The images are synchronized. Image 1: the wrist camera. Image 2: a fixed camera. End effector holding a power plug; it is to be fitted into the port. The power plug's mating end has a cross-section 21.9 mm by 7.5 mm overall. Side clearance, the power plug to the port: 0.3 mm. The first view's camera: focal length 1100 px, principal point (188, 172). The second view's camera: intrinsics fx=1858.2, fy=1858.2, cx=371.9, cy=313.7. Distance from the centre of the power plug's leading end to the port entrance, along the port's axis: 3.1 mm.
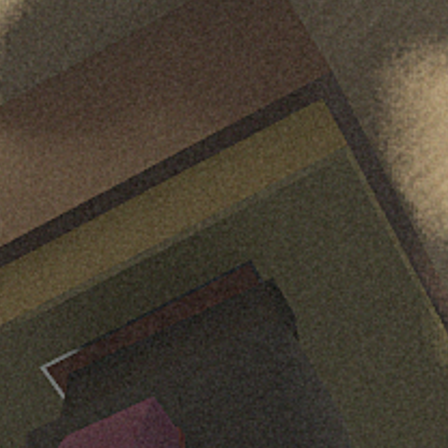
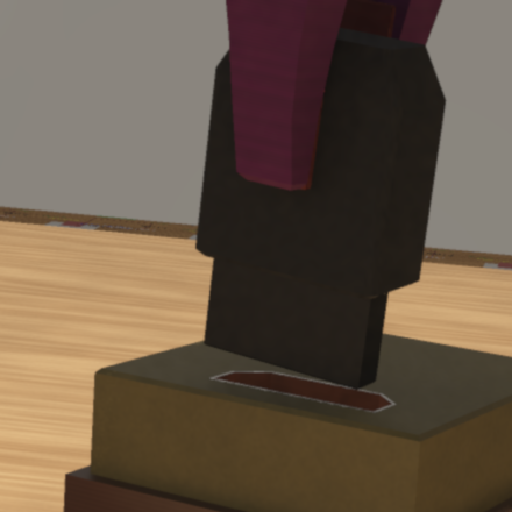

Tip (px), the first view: (188, 354)
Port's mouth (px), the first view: (165, 347)
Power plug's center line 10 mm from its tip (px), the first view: (185, 418)
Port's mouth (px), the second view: (308, 389)
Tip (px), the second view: (294, 361)
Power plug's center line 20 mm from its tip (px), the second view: (315, 203)
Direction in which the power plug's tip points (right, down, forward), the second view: [-0.13, 0.96, 0.26]
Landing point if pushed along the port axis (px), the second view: (293, 385)
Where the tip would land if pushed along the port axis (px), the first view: (186, 337)
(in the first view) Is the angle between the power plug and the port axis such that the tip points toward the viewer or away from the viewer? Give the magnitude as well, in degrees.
0°
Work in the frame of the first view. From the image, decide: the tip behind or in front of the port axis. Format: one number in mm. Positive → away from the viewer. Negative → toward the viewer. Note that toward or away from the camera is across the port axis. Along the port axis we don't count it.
-0.8
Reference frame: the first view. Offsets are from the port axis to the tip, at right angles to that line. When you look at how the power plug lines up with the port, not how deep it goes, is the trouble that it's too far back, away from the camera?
No
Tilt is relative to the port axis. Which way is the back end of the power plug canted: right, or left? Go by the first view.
It's canted left.
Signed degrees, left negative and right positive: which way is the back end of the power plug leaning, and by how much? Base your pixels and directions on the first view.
-5°
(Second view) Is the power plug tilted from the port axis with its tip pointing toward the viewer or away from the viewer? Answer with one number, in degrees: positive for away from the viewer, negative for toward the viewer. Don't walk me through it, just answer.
4
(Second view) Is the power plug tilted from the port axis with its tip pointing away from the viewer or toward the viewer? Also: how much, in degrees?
4° away
